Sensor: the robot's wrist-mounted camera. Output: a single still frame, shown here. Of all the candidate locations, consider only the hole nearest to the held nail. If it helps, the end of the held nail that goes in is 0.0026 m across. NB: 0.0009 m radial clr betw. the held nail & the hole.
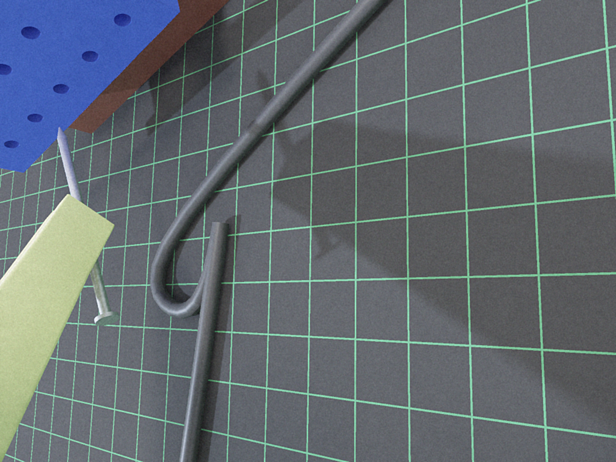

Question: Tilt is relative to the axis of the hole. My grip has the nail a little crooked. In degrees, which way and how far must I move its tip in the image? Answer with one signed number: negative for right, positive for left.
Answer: -5°
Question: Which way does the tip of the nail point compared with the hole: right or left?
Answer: Left
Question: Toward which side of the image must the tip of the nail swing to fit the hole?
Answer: Right
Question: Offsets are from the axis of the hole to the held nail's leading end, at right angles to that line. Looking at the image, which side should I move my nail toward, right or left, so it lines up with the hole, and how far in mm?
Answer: Right, 2 mm
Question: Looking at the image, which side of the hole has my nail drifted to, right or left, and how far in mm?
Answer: Left, 2 mm
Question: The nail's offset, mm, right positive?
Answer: -2 mm
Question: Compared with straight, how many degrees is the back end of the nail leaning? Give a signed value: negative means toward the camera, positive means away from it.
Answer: -5°
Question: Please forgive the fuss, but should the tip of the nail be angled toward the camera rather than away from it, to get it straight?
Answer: Yes
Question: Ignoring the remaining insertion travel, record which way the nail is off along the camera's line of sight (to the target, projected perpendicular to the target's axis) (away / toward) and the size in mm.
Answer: Away, 4 mm
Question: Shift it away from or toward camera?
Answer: Toward
